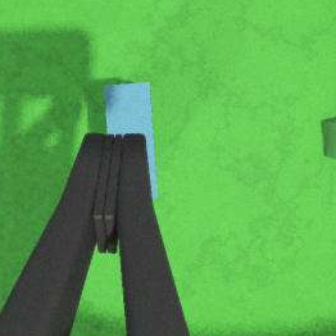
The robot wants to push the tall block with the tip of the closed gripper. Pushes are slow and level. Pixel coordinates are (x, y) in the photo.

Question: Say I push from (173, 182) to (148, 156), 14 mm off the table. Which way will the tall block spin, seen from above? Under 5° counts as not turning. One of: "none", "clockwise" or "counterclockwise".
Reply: clockwise
